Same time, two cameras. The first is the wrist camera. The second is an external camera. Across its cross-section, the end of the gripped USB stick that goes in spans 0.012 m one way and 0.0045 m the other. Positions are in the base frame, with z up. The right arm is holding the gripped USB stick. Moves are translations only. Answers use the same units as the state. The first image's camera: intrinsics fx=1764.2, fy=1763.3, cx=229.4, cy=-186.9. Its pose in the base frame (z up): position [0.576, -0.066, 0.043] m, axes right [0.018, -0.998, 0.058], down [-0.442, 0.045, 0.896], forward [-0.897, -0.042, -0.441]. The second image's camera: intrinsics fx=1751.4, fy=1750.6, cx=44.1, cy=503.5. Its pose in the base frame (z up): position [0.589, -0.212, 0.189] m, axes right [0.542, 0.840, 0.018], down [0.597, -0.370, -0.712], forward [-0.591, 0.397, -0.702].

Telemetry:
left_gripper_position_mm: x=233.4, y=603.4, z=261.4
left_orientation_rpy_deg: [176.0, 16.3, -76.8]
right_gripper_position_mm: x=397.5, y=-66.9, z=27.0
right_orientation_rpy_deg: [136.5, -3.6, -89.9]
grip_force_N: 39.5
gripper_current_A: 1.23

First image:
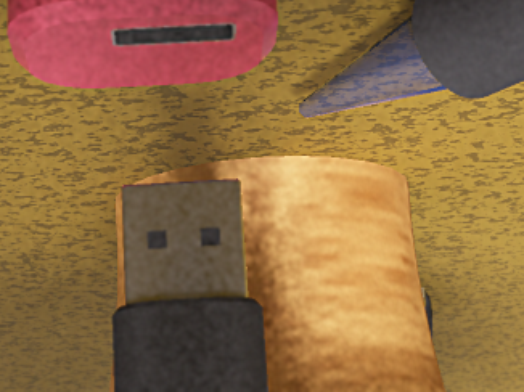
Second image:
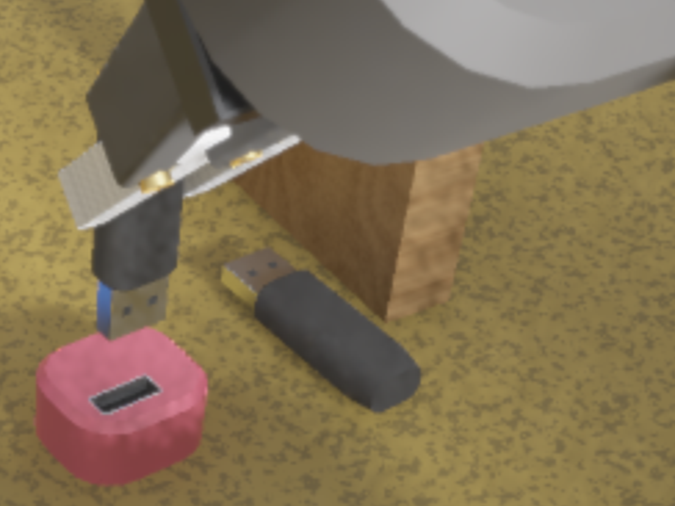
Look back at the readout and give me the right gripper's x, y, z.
x=397.5, y=-66.9, z=27.0
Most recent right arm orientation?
[136.5, -3.6, -89.9]
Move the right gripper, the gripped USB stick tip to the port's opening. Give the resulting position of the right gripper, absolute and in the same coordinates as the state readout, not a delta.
x=397.3, y=-66.9, z=10.7
